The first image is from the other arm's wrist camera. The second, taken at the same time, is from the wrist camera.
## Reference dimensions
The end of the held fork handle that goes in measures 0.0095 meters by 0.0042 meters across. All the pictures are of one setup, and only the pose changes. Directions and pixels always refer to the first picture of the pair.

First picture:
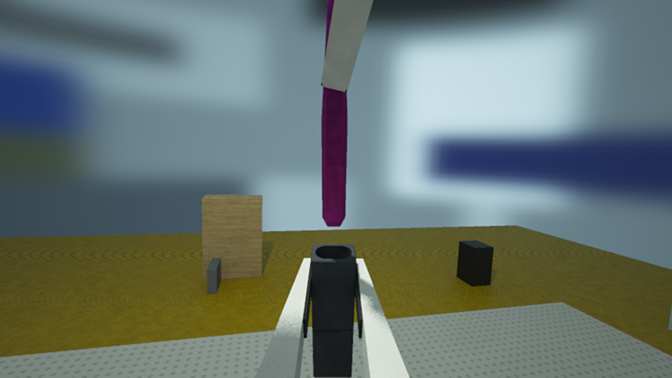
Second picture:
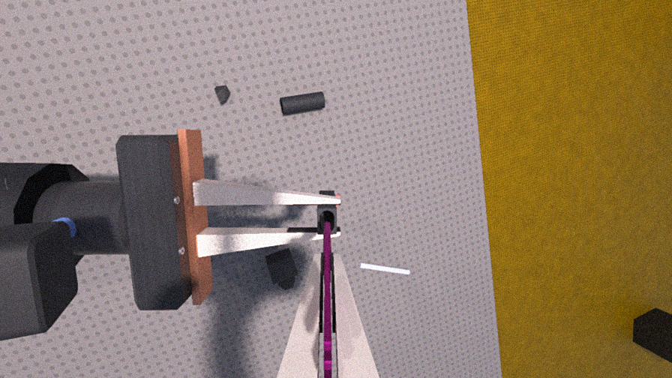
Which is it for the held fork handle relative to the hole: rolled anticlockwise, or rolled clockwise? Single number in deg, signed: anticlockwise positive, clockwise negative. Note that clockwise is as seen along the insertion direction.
0.0

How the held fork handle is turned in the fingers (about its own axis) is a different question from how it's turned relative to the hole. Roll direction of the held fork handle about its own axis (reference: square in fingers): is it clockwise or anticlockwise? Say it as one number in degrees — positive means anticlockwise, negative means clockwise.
0.0

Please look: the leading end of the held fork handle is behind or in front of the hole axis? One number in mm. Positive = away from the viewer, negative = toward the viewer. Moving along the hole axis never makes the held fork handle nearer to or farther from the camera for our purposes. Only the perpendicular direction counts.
0.0

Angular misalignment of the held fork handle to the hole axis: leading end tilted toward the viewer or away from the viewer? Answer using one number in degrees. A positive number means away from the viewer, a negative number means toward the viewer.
0.0

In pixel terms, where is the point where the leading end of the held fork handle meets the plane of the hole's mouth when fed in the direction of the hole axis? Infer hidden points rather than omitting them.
[333, 252]

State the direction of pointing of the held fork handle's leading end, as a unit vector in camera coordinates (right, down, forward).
[-0.01, 0.93, 0.36]

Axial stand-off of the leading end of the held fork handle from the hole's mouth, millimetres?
12.6 mm

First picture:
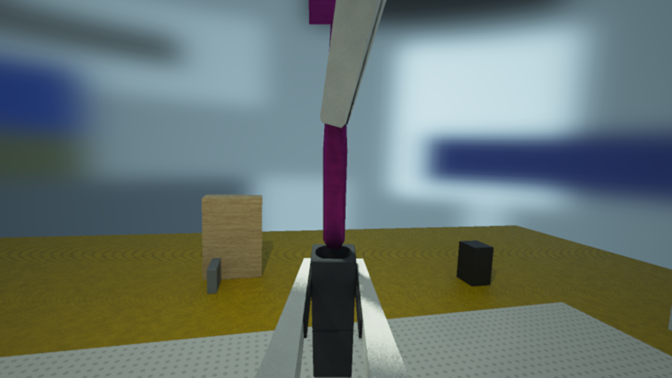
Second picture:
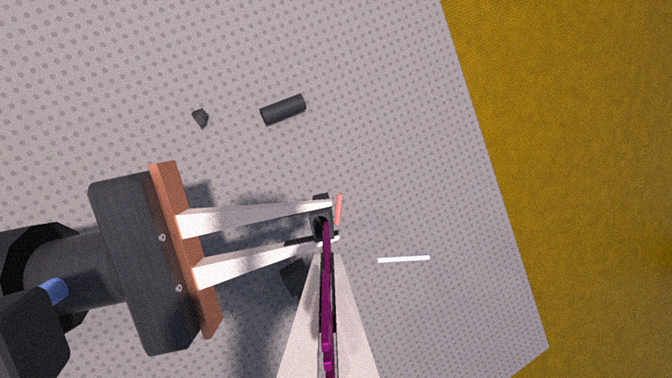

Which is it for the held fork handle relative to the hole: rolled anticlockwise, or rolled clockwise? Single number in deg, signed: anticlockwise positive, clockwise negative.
-6.4

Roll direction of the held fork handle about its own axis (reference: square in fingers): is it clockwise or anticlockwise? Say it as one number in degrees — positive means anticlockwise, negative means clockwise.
5.6

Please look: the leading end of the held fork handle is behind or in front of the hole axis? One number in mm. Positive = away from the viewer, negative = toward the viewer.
3.3

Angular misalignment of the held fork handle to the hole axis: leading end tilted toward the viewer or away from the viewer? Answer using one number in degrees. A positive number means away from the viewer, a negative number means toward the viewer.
-0.2

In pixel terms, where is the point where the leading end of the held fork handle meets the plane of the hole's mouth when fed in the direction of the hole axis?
[333, 247]

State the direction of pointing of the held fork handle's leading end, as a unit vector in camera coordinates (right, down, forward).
[-0.01, 0.93, 0.36]

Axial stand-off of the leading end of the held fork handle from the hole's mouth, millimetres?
0.2 mm

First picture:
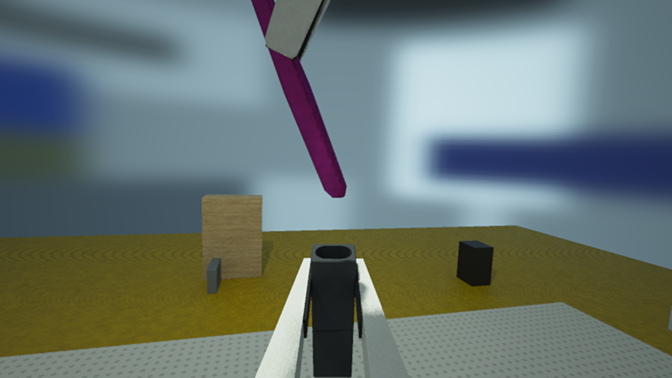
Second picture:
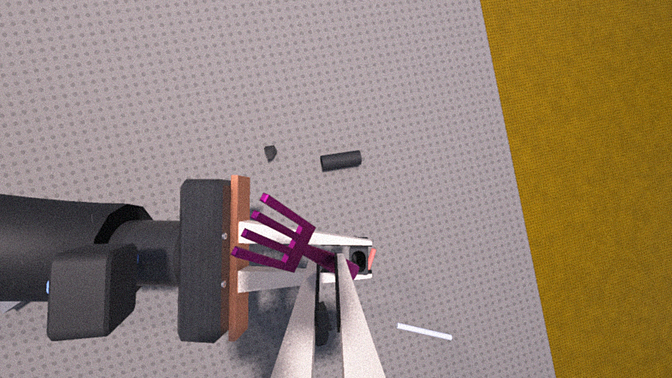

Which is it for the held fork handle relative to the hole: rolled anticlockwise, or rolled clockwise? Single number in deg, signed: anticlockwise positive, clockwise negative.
-21.9

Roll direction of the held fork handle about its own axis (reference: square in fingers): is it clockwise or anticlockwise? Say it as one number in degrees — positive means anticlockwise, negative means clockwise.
-27.1

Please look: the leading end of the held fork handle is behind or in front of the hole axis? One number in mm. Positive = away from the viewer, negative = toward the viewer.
-1.2

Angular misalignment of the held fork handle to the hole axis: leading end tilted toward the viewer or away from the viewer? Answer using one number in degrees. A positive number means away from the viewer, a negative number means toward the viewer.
12.2

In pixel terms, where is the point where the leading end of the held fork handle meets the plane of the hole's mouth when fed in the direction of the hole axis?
[337, 253]

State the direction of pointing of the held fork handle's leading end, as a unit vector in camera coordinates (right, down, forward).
[0.31, 0.79, 0.52]

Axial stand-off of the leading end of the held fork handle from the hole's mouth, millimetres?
26.2 mm

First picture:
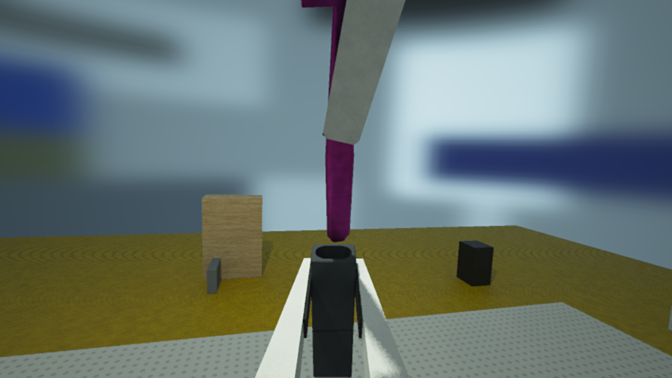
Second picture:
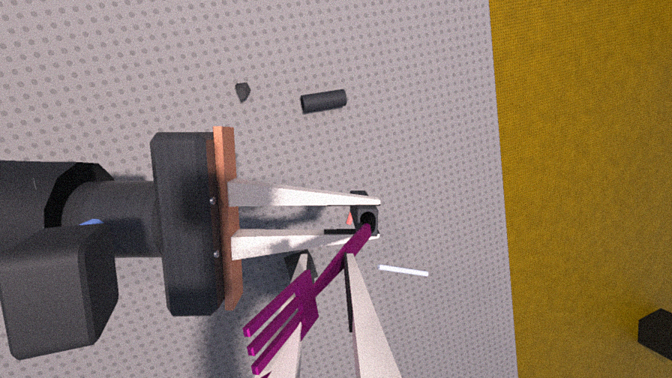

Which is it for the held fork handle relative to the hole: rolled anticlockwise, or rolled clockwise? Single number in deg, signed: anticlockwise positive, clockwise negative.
10.9

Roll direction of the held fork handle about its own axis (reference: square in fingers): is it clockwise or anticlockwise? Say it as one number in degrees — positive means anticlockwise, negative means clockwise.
10.8

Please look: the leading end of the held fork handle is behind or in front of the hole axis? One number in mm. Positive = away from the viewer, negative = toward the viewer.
-0.1

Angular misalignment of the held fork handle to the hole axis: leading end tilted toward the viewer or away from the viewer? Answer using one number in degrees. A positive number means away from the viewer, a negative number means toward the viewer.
21.7

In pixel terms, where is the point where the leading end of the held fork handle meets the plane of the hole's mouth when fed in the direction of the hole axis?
[338, 252]

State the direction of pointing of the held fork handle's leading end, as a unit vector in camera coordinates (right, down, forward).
[-0.01, 0.73, 0.68]

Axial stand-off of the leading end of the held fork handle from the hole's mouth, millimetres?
6.2 mm

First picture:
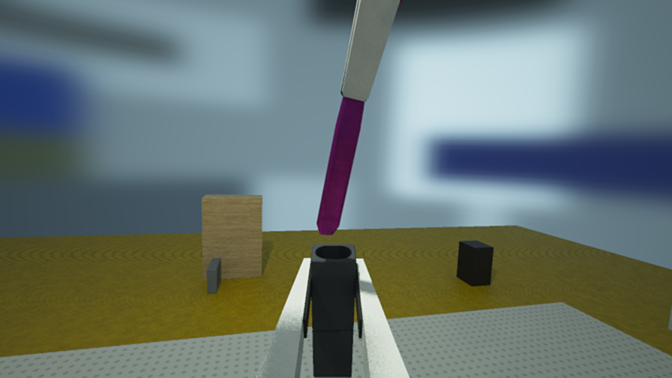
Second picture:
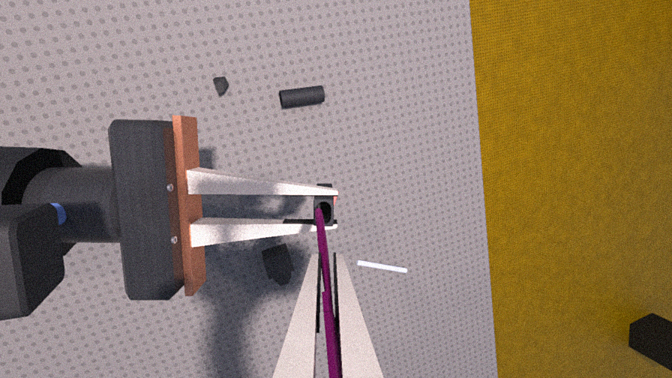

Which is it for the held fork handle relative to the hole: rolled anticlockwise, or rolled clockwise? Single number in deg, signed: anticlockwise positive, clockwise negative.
14.7

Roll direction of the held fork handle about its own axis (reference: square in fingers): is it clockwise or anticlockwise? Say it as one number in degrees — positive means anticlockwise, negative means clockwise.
13.2

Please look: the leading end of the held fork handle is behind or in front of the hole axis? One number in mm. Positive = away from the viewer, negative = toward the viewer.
-2.8

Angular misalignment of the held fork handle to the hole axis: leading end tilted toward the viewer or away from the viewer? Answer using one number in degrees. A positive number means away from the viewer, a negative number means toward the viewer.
-4.2

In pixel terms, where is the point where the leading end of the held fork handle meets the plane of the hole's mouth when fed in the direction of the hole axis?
[326, 255]

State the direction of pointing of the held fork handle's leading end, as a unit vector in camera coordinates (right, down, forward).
[-0.20, 0.94, 0.29]

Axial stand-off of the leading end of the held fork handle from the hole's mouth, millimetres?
10.5 mm
